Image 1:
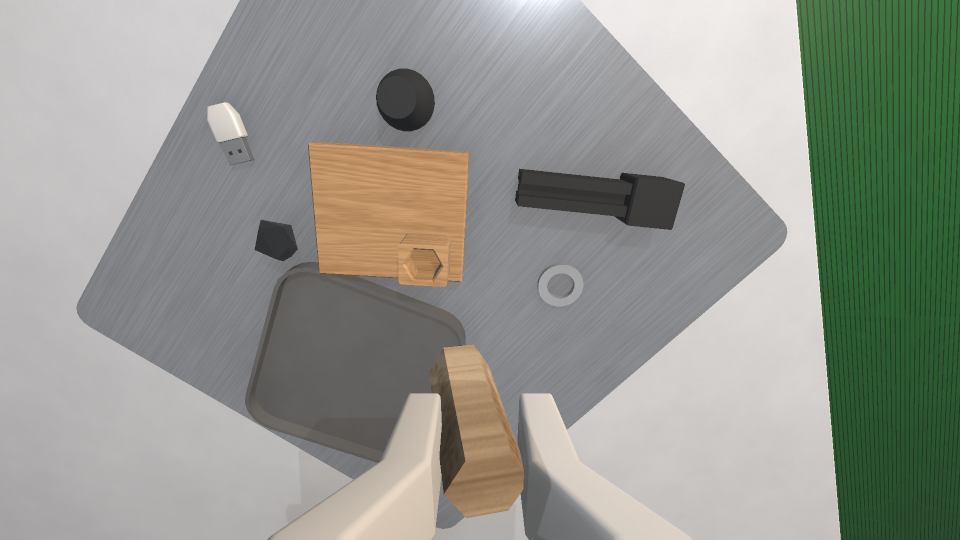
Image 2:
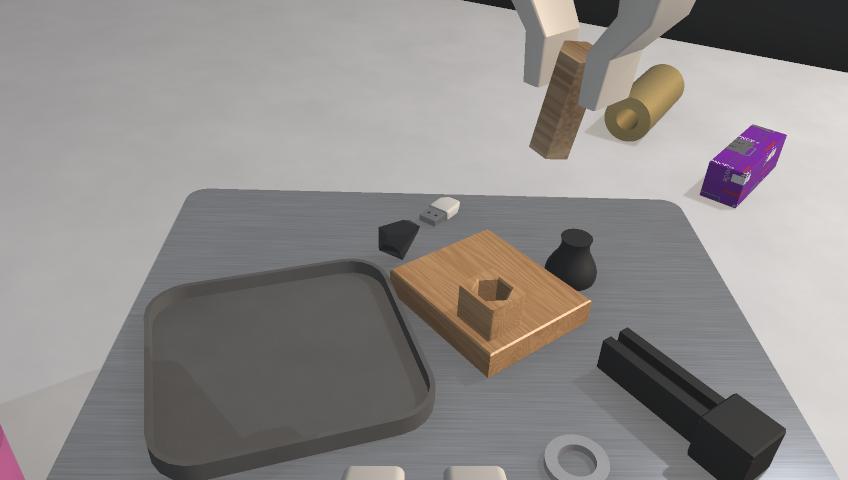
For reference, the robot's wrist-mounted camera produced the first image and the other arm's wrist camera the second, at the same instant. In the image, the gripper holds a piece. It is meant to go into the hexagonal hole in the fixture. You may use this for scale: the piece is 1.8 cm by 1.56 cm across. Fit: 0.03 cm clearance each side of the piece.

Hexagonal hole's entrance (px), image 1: (423, 265)
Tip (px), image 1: (459, 368)
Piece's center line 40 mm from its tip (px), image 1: (486, 480)
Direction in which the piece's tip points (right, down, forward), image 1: [-0.19, -0.34, 0.92]
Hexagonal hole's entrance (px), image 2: (492, 288)
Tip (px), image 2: (550, 147)
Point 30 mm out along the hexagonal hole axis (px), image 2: (498, 237)
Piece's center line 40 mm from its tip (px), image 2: (582, 55)
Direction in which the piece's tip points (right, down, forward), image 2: [-0.16, 0.72, 0.67]
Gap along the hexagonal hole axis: 86.1 mm
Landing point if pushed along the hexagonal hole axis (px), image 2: (524, 314)
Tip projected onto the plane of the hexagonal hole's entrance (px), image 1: (467, 269)

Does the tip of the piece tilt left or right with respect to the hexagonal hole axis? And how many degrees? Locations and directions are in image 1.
Left, 11°

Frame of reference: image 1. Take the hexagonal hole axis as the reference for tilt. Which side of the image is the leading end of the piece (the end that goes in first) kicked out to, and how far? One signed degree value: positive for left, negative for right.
11°

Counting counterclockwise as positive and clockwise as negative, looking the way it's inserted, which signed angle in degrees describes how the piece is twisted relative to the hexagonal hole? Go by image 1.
4°

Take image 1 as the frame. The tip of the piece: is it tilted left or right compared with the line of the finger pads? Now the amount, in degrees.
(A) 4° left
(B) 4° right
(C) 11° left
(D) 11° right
C
